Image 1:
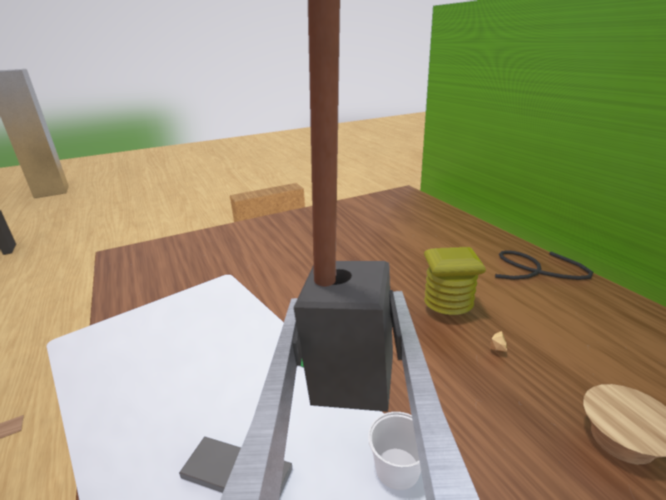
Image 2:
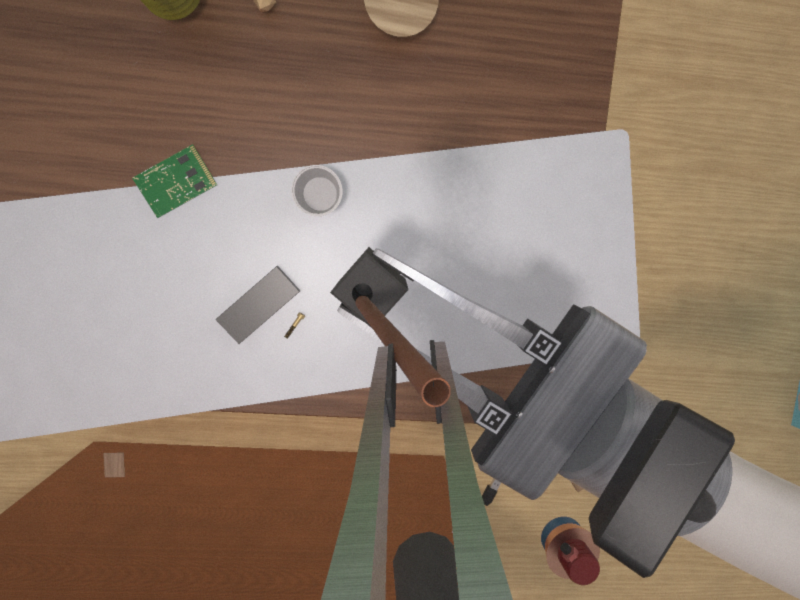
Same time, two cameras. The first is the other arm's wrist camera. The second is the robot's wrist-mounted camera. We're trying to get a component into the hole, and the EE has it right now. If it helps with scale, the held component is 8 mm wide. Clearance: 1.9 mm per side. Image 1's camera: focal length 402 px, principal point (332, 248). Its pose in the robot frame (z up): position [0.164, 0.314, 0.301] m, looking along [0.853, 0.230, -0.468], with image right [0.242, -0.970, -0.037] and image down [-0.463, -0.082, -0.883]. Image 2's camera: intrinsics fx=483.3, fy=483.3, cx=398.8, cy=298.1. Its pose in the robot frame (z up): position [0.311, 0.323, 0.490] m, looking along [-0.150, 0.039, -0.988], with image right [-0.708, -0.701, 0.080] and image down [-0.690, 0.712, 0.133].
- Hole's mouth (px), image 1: (336, 276)
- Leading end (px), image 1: (324, 279)
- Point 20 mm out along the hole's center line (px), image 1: (330, 227)
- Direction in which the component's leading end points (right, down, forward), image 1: [-0.01, 0.82, 0.57]
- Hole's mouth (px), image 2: (362, 293)
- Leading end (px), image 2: (362, 302)
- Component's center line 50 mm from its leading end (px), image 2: (377, 320)
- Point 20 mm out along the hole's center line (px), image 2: (360, 299)
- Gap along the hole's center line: 0.9 mm
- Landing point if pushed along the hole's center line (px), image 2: (362, 302)
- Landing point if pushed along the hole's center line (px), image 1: (324, 281)

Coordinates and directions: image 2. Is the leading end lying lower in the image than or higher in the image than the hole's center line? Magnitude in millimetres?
Lower, 5.1 mm

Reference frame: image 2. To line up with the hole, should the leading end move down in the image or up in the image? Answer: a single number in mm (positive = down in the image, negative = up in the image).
-5.1

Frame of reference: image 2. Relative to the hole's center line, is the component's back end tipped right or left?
Right

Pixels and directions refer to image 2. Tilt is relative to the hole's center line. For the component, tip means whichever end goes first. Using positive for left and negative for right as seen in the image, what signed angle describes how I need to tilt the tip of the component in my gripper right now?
-11°

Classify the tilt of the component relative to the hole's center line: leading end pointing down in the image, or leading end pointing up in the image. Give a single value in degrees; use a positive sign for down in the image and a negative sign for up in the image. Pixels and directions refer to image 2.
+1

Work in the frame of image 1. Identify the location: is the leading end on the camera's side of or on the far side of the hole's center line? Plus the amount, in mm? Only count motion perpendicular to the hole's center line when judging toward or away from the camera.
Camera's side, 2.6 mm
